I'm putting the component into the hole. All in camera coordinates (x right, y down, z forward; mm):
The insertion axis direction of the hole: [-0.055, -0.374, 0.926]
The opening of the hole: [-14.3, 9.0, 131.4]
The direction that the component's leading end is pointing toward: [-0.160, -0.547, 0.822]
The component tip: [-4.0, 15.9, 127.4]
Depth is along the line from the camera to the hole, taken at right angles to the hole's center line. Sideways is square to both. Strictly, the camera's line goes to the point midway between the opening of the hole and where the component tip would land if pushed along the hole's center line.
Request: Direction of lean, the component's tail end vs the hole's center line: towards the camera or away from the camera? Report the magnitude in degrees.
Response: 11 degrees away
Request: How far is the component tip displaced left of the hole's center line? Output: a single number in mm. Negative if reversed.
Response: -10.2
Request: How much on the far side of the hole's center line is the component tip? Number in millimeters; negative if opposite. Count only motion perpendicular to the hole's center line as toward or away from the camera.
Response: 4.5
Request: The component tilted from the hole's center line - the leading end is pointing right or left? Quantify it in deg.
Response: 7 degrees left
